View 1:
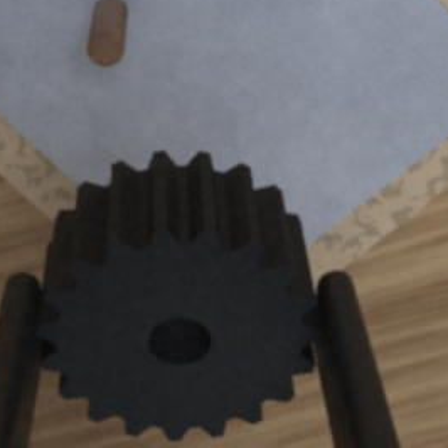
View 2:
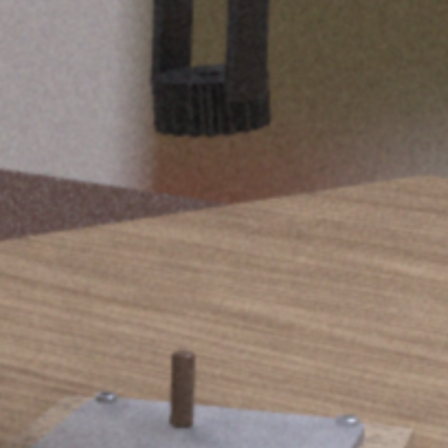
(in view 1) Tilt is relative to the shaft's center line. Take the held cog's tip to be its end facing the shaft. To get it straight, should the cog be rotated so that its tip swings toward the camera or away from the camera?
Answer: Away from the camera
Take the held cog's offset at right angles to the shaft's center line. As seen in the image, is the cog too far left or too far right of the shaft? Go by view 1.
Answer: Too far right
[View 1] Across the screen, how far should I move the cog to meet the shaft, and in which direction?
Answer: 13 mm to the left
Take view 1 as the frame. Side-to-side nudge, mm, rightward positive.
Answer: -13 mm
